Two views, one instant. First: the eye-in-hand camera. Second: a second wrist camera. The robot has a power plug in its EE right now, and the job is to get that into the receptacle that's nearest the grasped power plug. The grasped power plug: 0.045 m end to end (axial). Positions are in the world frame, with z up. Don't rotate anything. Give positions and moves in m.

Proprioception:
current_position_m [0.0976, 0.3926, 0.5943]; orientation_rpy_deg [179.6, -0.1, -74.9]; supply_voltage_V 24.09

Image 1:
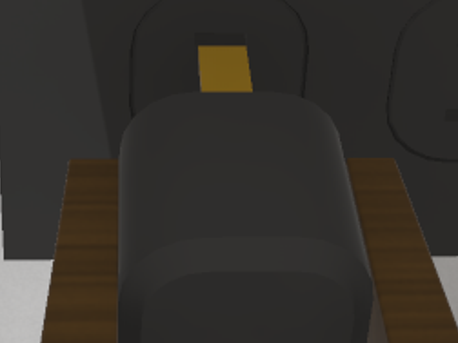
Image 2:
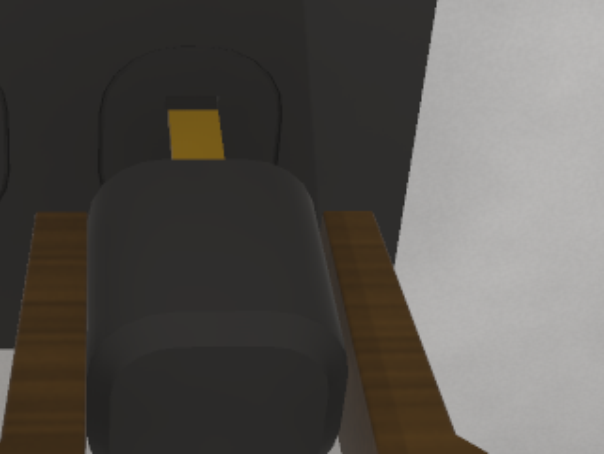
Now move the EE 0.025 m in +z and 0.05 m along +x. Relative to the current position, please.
[0.0500, 0.0000, 0.0250]
